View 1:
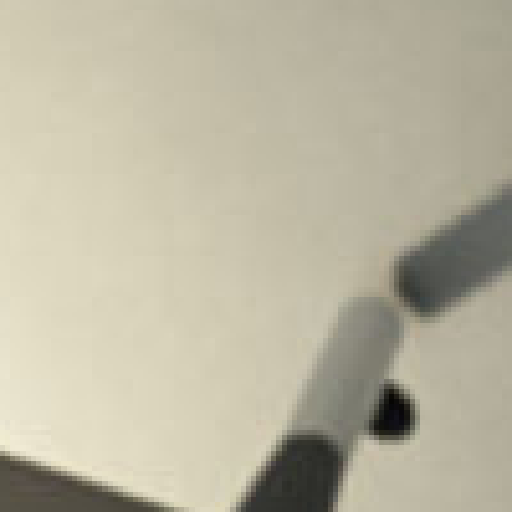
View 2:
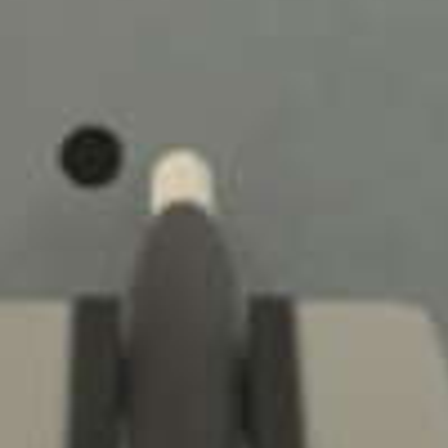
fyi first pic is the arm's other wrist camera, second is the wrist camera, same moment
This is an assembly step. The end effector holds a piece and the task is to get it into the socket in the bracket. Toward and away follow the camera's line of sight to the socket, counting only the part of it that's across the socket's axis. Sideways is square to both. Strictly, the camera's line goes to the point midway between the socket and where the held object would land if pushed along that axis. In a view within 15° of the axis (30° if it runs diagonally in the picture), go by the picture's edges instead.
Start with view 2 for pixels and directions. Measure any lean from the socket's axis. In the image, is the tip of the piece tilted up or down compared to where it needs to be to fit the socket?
up
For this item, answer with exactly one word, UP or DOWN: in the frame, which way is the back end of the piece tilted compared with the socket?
DOWN
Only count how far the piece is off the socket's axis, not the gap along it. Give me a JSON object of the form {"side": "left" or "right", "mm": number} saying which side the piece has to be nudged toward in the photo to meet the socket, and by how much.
{"side": "left", "mm": 5.7}
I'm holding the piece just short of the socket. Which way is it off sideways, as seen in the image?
Right.
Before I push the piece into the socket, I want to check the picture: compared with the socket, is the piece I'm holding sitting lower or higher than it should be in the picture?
lower
